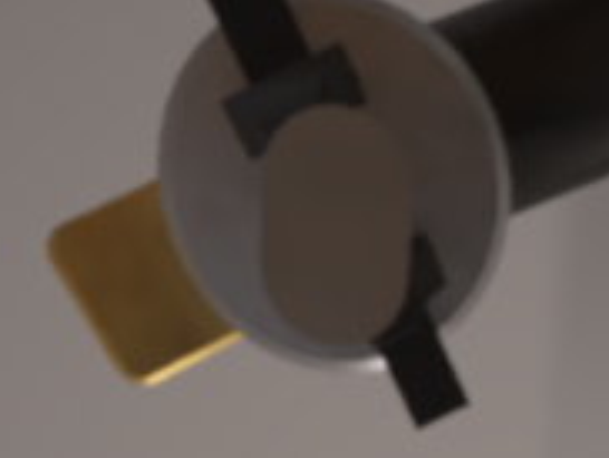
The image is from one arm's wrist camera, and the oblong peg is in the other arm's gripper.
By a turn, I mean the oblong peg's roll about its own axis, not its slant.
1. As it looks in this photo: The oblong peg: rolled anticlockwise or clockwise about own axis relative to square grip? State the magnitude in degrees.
30° clockwise

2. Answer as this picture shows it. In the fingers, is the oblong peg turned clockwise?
Yes

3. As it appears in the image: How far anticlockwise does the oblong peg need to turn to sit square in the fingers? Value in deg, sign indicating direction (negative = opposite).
30
